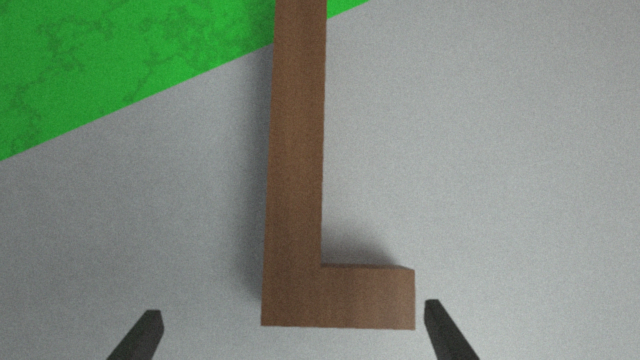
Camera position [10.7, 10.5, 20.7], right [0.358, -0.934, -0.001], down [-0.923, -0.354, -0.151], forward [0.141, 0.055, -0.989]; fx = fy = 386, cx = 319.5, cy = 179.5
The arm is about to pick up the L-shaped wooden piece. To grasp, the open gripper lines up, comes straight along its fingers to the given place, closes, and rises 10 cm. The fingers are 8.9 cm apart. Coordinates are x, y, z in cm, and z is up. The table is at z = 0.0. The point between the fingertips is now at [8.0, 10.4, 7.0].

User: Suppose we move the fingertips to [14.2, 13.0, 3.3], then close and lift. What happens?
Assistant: It's held firmly, and lifts cleanly.

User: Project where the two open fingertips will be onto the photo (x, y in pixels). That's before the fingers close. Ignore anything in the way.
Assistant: [200, 150] and [392, 143]

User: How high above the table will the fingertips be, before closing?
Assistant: 3.3 cm

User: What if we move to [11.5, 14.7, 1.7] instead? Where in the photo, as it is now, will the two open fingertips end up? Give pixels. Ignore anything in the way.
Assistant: [157, 196] and [337, 190]

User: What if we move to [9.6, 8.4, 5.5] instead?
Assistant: [244, 290] and [477, 281]
